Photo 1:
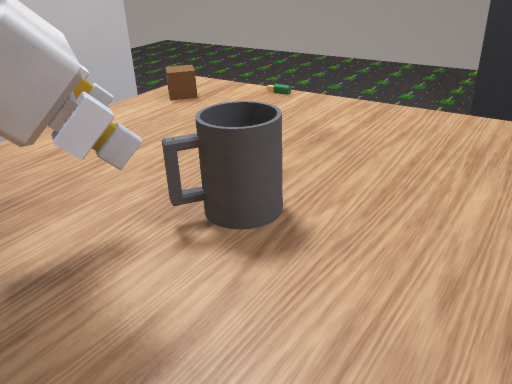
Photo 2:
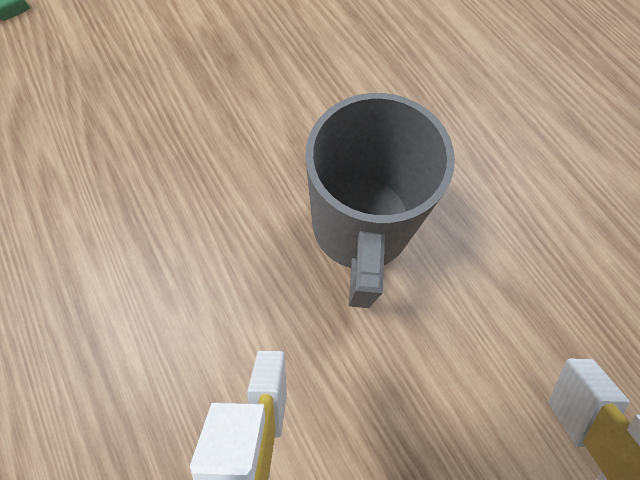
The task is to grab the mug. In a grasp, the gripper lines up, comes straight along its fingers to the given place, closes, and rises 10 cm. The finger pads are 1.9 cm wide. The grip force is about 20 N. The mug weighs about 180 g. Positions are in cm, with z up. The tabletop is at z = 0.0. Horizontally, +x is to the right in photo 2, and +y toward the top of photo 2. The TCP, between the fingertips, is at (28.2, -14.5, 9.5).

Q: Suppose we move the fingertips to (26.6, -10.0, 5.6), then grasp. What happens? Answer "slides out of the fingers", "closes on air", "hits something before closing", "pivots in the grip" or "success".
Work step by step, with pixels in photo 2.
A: Open fingertips: (265, 273) and (455, 277)
Their height above the table: 5.6 cm
Way in: clear.
The fingers overlap it by 1.9 cm from their tips.
Width at the pads: 1.2 cm
Once gripped, the pads press on it head-on.
Weight: about 180 g
Center of mass: (367, 208)
The pads can hold that.
Answer: success
